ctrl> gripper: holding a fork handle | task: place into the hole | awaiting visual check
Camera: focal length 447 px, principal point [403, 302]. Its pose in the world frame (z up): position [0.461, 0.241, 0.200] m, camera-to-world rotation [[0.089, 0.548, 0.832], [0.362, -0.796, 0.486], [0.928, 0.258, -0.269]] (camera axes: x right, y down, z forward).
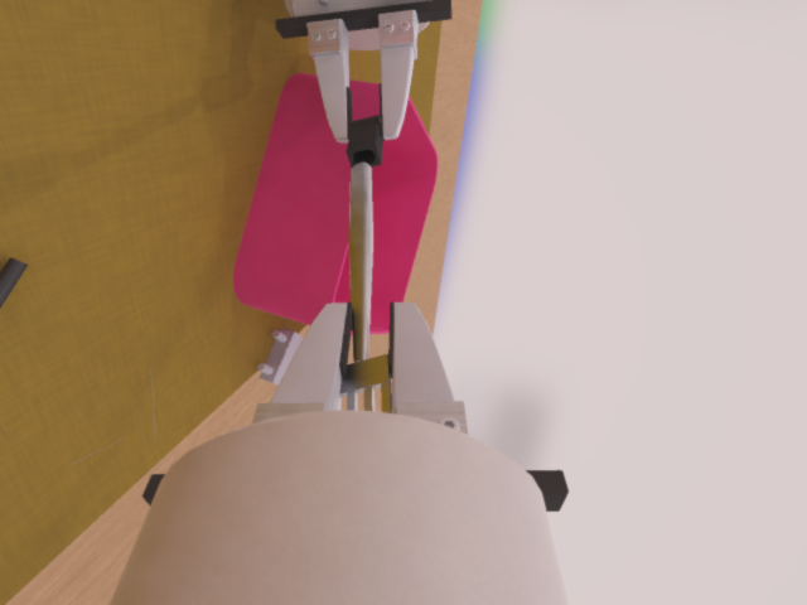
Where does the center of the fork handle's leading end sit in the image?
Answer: [360, 166]

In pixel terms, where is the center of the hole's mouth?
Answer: [363, 158]

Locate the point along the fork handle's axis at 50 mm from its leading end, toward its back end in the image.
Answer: [360, 229]

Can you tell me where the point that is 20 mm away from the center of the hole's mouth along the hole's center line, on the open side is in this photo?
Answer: [361, 175]

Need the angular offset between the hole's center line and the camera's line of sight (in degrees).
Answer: 24°

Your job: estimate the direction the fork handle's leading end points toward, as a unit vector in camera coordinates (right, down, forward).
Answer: [-0.06, -0.73, 0.68]

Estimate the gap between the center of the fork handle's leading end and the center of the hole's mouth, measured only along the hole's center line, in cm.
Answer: 0.70 cm

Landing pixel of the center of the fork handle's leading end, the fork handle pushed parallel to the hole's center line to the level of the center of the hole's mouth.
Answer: [361, 160]

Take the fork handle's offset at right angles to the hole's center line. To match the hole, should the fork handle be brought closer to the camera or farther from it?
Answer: Closer

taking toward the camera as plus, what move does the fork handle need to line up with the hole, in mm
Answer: +1.3 mm

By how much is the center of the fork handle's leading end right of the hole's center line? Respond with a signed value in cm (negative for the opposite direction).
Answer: -0.09

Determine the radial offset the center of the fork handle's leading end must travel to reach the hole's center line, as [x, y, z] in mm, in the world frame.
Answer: [-1.0, 0.7, 1.0]

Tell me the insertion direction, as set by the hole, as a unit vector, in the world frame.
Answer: [0.27, 0.89, -0.38]

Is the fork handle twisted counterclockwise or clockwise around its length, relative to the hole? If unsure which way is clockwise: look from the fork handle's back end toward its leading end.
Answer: Counterclockwise

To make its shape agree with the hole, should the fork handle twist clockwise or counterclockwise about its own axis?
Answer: Clockwise

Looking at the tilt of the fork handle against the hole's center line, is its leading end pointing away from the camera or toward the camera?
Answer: Toward

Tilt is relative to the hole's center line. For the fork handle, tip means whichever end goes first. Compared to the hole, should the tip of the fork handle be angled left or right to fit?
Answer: Right.

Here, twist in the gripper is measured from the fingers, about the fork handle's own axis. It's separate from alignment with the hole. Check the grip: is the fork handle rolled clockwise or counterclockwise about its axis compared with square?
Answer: Counterclockwise

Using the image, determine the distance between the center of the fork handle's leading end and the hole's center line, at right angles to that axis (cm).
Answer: 0.16 cm
